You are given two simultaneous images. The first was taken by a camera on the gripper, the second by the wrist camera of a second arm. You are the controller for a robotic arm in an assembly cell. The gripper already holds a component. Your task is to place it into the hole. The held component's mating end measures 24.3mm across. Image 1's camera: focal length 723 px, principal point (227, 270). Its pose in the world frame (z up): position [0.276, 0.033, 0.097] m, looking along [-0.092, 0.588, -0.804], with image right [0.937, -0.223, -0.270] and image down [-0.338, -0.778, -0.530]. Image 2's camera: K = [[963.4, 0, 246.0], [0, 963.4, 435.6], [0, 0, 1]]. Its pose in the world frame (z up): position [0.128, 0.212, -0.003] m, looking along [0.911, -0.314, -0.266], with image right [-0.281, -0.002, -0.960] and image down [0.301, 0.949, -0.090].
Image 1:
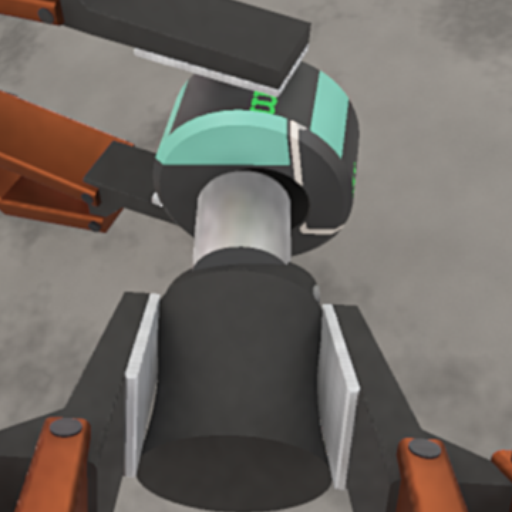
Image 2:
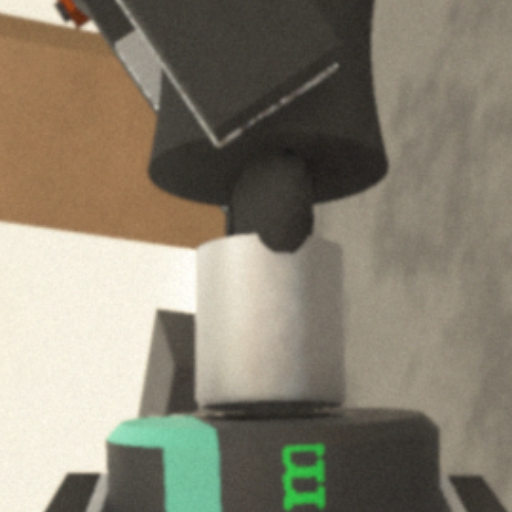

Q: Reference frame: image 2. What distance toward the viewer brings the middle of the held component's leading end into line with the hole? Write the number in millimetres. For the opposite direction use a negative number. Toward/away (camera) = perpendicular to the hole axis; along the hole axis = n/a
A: -4.9

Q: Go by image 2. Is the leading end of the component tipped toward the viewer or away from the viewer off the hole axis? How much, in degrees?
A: 7.8° toward

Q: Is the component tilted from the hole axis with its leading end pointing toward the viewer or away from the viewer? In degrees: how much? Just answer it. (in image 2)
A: 7.8° toward

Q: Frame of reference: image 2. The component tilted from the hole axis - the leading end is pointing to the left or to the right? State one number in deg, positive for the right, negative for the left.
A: -0.9

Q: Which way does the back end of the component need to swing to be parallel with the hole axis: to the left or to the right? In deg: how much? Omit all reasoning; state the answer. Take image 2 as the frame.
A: 0.9° left
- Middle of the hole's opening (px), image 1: (262, 203)
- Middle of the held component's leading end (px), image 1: (244, 202)
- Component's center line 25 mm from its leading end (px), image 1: (241, 277)
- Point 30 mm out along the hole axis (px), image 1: (244, 291)
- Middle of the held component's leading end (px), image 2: (271, 406)
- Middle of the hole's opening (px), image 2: (278, 415)
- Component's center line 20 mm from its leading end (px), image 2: (269, 284)
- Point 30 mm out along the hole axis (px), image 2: (272, 233)
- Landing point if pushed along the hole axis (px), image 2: (271, 417)
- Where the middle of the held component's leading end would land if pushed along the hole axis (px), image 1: (245, 198)

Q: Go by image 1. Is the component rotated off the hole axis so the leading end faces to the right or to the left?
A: Left

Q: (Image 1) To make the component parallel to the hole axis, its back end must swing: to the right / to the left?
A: Left
